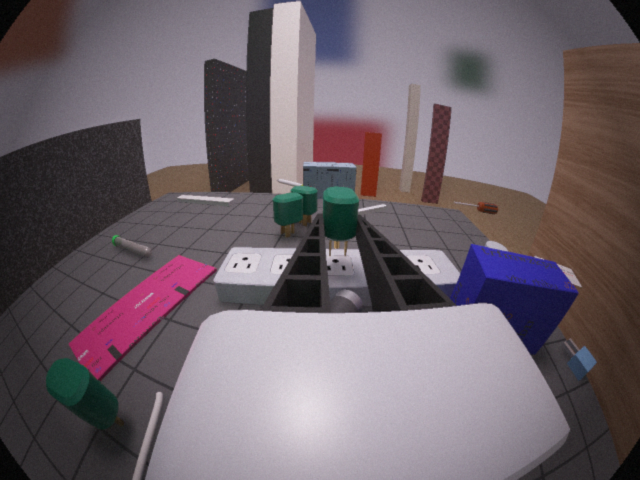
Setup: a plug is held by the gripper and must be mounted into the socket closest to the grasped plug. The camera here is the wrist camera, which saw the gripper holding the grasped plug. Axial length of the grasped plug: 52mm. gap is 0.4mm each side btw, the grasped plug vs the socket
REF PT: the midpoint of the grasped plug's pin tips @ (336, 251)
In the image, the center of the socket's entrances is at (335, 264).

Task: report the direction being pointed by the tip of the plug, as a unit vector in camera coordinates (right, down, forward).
[-0.03, 0.88, 0.47]
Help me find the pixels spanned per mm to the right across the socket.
1.1
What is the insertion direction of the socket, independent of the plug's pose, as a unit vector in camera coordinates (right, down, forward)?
[-0.03, 0.88, 0.48]
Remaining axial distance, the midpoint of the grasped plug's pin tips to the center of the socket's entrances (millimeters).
13.5 mm
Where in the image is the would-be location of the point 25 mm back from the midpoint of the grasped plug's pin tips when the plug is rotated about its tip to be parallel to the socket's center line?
(338, 224)
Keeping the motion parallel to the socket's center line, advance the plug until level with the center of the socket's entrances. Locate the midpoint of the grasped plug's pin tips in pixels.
(336, 264)
